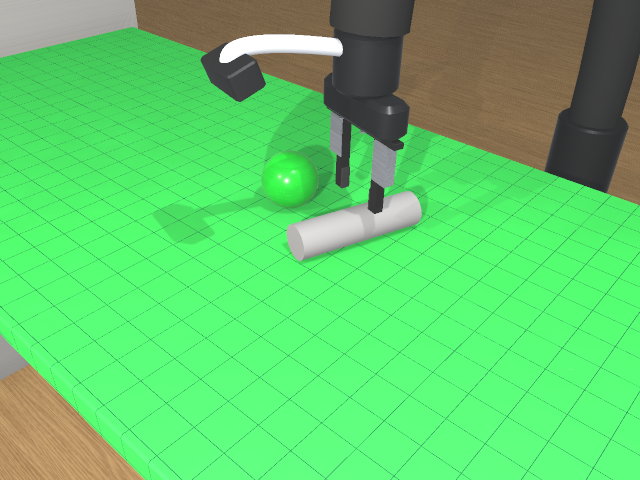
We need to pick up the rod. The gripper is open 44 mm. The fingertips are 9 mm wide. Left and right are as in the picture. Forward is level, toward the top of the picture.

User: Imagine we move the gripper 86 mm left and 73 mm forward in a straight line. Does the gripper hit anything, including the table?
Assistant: Yes.
